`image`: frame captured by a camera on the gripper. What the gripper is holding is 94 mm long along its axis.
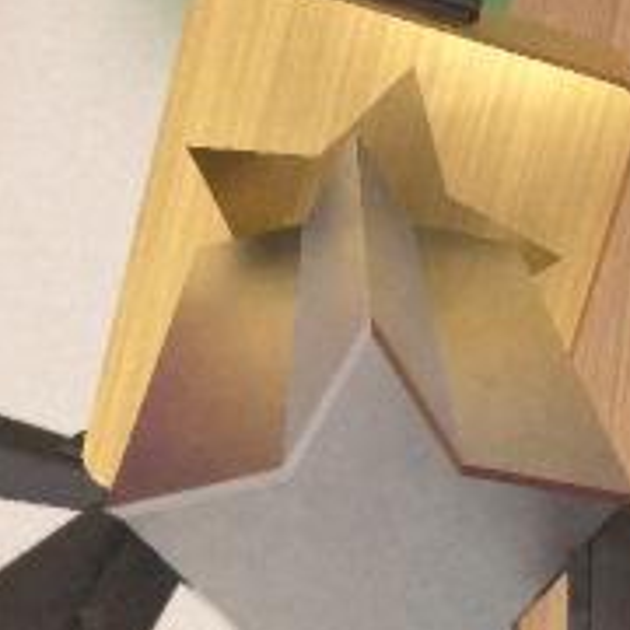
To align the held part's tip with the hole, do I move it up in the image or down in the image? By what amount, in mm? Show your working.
Tip at [358, 295], hole at [359, 262]
Gap along the axis ≈ 3.7 mm
Pushed straight in, it lands at [362, 288]
Its miss has a component of 25.9 px down in the image
Scale that way ≈ 8.5 px/mm
Offset = 25.9 / 8.5 = 3.0 mm
Final answer: 3.0 mm up

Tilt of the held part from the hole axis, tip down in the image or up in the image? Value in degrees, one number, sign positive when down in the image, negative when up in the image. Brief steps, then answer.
Tip at [358, 295]
50 mm back along its center line: [365, 413]
If it were straight, that would be at [299, 408]
The difference has a component of 6.1 px down in the image
At about 10.8 px/mm, that's 6.1 / 10.8 = 0.6 mm
Its back end leans asin(0.6 / 50) = 1° that way, so its tip points up in the image
Final answer: -1

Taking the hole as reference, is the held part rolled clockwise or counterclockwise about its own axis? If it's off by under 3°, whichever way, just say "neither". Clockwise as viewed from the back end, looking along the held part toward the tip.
counterclockwise

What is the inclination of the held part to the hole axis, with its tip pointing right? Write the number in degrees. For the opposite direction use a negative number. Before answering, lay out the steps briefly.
Tip at [358, 295]
50 mm back along its center line: [365, 413]
If it were straight, that would be at [299, 408]
The difference has a component of 65.7 px right
At about 11.17 px/mm, that's 65.7 / 11.17 = 5.9 mm
Its back end leans asin(5.9 / 50) = 7° that way, so its tip points left
Final answer: -7
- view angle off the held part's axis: 12°
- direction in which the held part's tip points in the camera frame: [-0.12, -0.30, 0.95]
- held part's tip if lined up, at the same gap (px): [356, 268]
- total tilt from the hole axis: 7°
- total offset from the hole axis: 3.1 mm
